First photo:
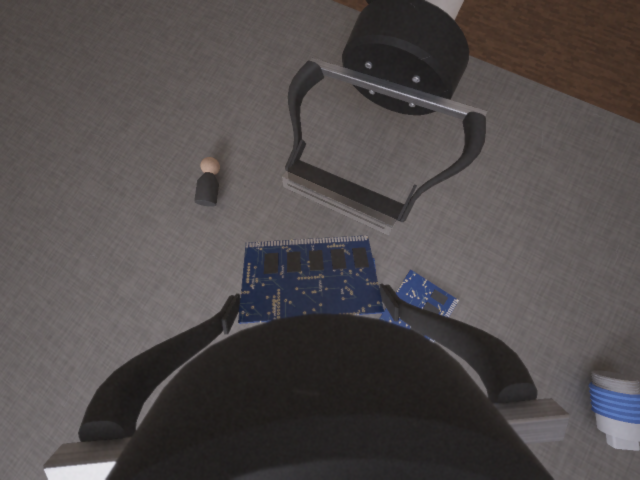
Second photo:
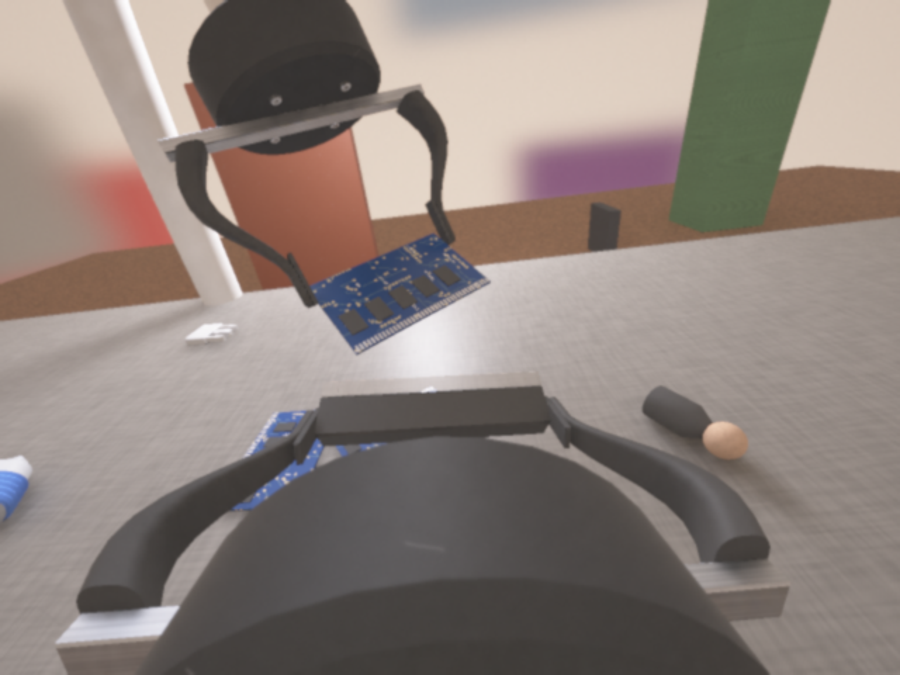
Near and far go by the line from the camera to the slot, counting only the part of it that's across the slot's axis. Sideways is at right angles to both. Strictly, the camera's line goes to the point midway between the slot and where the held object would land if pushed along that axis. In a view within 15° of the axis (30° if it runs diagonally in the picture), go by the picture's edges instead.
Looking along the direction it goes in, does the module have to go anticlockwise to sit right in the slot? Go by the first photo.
No
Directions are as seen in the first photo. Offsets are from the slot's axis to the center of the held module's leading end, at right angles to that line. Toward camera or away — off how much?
3 mm toward the camera.
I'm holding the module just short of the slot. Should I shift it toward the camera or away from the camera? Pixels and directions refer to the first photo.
I should shift it away from the camera.
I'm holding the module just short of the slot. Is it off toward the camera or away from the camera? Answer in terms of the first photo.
It's off toward the camera.
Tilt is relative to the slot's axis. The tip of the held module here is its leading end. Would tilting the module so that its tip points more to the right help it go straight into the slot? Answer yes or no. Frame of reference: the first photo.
yes
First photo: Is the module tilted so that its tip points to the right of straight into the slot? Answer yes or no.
no
